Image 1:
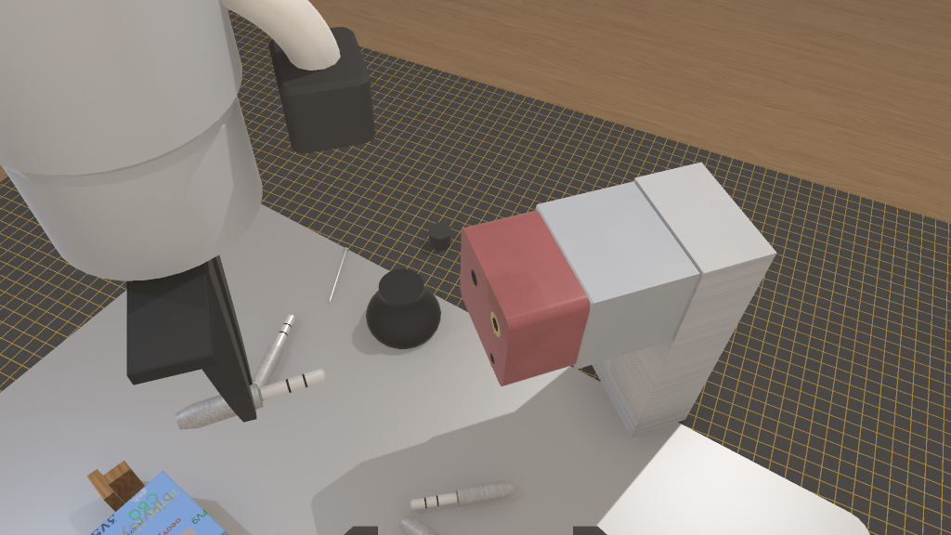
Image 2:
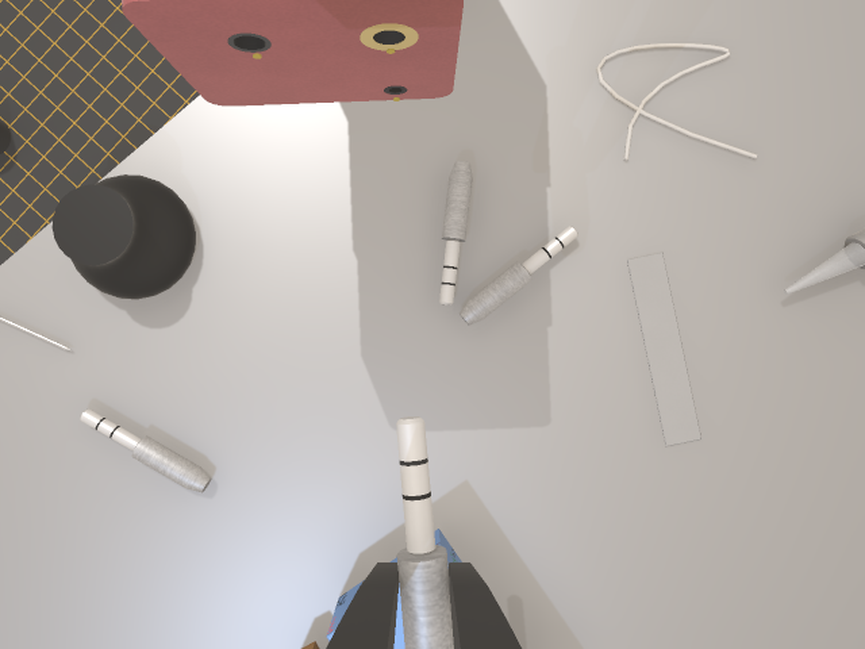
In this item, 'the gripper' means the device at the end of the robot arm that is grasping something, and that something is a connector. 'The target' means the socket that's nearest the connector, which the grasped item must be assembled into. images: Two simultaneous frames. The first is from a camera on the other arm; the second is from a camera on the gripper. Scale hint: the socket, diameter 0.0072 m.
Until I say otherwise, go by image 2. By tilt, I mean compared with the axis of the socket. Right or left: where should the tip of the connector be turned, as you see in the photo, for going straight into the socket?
right

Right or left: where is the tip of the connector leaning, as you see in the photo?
left

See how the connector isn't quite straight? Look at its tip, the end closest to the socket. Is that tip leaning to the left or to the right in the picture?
Left

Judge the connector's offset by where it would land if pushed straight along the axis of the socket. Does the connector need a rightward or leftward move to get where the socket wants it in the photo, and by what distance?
Leftward, 1 mm
